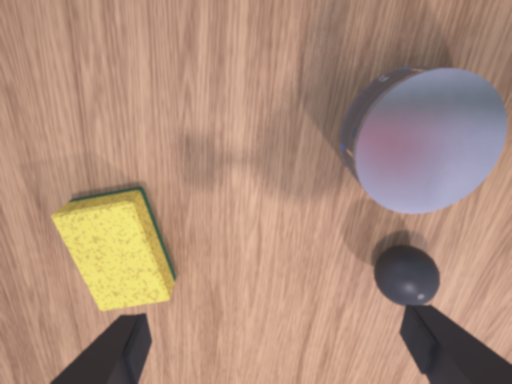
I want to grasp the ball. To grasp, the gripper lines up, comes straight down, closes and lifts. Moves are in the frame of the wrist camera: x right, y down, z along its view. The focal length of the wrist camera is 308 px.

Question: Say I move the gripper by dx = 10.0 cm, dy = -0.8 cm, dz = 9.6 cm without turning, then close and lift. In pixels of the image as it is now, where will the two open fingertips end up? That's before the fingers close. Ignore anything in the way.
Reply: (337, 256) and (478, 251)

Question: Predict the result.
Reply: A finger catches its edge, and pushes it aside.

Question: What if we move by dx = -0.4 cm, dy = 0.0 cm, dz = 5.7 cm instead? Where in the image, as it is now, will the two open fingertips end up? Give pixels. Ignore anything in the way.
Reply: (176, 283) and (348, 278)

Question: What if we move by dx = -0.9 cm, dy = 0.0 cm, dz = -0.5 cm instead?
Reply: (122, 332) and (385, 324)

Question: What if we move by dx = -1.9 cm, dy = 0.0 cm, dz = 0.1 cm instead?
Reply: (104, 325) and (353, 317)

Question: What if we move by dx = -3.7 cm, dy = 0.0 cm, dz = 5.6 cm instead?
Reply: (118, 284) and (291, 278)

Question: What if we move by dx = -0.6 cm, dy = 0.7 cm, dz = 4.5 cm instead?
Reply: (167, 304) and (351, 298)

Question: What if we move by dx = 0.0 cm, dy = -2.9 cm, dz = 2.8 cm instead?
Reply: (170, 240) and (374, 234)

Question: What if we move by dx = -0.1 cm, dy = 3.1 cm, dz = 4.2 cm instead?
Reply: (174, 349) and (362, 343)
